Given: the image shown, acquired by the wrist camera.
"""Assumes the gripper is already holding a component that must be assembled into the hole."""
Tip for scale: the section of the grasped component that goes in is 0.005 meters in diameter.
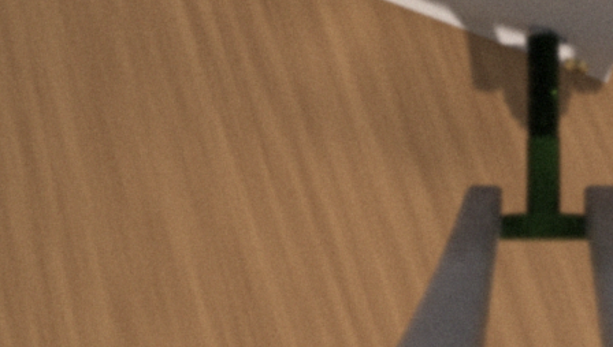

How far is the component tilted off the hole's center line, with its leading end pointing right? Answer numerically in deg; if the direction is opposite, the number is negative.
-21
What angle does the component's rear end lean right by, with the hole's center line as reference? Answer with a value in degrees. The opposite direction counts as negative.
21
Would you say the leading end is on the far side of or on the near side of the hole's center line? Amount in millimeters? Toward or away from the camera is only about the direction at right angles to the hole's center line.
Near side, 1 mm
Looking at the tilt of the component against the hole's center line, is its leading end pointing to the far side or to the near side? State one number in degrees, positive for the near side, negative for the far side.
-5
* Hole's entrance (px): (547, 34)
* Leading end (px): (543, 37)
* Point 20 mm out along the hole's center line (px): (496, 160)
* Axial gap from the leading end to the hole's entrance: 1 mm
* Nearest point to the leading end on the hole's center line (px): (545, 40)
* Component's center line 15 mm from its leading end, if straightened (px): (504, 132)
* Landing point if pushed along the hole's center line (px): (545, 31)
